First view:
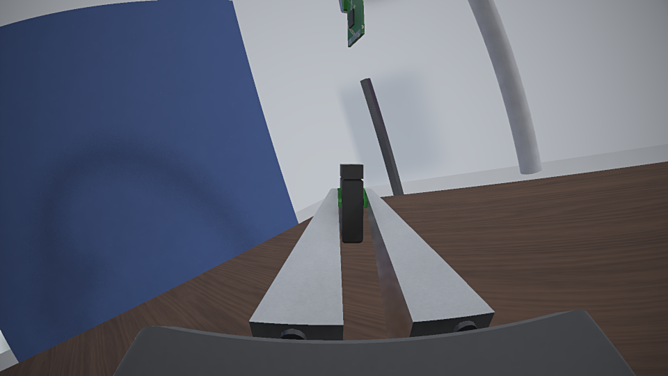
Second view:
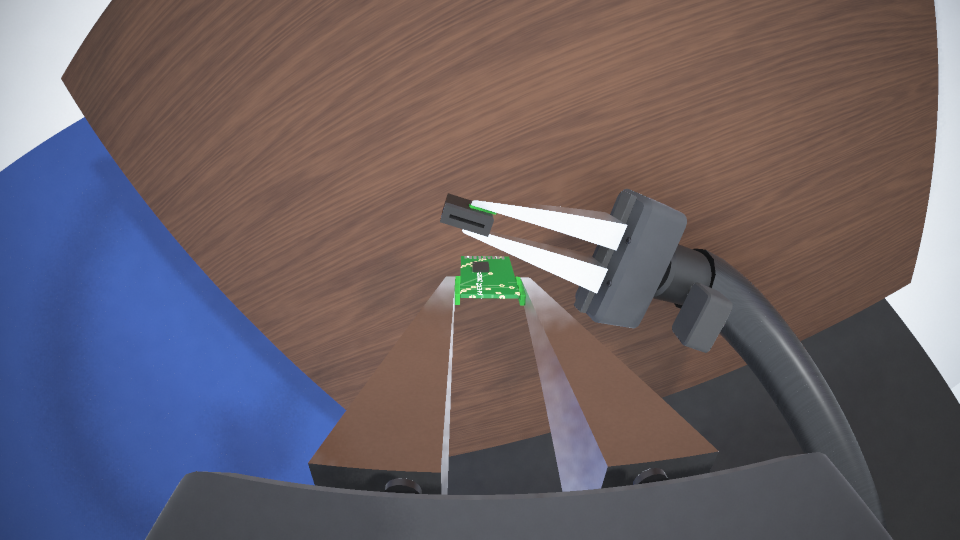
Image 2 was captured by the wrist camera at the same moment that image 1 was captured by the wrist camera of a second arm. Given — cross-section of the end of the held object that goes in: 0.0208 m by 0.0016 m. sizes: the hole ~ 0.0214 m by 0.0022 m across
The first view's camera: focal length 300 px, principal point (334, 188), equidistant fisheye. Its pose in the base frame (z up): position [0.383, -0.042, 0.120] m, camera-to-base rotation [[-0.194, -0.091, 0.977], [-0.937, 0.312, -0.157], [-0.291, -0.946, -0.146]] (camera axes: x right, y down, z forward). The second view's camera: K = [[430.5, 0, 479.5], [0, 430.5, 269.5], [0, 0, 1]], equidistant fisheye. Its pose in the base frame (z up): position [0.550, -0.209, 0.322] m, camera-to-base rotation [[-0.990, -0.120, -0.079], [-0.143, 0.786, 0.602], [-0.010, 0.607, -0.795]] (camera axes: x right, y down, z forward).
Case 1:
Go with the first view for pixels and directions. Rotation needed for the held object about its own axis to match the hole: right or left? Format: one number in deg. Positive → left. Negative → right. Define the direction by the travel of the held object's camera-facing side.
17
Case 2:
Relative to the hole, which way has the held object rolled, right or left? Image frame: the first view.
right
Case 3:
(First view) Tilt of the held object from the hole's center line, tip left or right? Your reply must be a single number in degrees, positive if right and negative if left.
0
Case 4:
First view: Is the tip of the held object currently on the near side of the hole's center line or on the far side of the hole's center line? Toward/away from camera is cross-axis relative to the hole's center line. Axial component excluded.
near side
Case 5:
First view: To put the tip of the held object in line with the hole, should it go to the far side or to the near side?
far side
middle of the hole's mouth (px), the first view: (350, 164)
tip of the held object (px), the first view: (355, 41)
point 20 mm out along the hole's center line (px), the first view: (350, 127)
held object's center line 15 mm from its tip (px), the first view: (355, 17)
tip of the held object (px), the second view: (485, 257)
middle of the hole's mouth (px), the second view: (466, 221)
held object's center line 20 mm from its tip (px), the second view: (487, 274)
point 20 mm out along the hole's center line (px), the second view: (467, 230)
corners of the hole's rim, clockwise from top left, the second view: (449, 214), (484, 225), (483, 228), (448, 217)
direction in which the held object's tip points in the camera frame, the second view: [-0.03, -0.35, 0.94]
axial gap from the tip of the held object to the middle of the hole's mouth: 0.0674 m
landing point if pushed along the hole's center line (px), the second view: (479, 220)
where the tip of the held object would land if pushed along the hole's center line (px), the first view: (357, 164)
